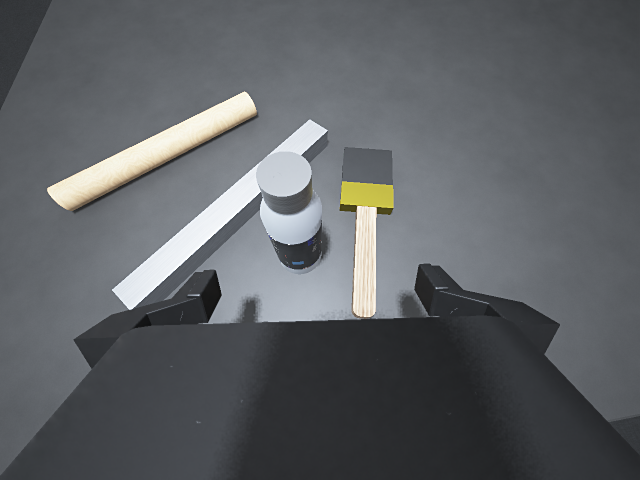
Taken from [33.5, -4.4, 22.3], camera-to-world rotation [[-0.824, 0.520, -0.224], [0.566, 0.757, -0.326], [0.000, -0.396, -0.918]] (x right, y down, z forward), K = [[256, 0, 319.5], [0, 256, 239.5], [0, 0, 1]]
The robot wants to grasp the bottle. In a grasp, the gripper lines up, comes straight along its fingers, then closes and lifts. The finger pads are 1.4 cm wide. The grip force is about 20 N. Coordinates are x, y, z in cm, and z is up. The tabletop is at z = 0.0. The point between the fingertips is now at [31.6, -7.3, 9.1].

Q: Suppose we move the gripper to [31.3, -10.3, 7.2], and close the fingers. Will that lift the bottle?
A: No

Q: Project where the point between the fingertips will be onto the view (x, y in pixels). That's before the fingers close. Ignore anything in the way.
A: [295, 247]

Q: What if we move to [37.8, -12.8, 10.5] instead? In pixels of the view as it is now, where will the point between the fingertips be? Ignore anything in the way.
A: [150, 252]

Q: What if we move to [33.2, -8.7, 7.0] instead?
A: [283, 284]

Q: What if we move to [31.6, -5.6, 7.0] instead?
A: [335, 313]

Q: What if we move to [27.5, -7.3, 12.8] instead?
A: [396, 205]

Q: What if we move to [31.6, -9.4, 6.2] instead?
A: [300, 265]

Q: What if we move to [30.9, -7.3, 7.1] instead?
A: [328, 281]

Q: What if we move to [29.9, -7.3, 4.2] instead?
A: [338, 283]

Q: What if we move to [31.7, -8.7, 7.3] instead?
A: [303, 269]
